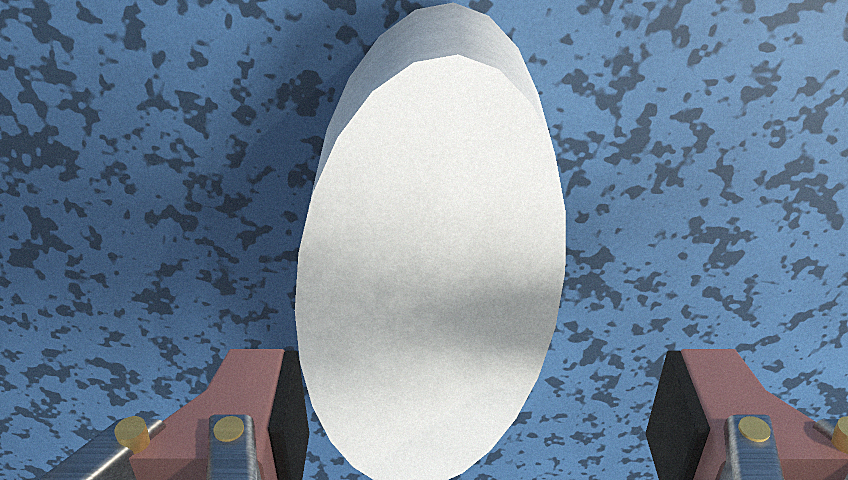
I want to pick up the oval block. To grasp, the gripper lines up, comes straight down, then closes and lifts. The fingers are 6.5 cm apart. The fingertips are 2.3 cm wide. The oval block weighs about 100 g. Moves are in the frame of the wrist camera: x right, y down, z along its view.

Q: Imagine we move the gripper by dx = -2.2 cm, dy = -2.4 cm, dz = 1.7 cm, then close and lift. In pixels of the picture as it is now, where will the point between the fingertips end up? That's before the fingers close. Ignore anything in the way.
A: (369, 262)

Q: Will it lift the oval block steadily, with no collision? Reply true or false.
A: false

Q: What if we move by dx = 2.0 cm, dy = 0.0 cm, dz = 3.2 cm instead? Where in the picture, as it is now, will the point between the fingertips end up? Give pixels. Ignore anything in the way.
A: (558, 364)

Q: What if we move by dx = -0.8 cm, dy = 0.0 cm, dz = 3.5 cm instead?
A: (432, 362)

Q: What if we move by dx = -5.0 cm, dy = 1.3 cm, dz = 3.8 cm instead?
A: (253, 413)

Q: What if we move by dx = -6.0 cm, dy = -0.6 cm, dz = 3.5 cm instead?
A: (212, 336)

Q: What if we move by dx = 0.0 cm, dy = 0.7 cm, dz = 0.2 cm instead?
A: (478, 429)

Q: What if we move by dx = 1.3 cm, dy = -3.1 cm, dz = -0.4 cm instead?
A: (553, 227)
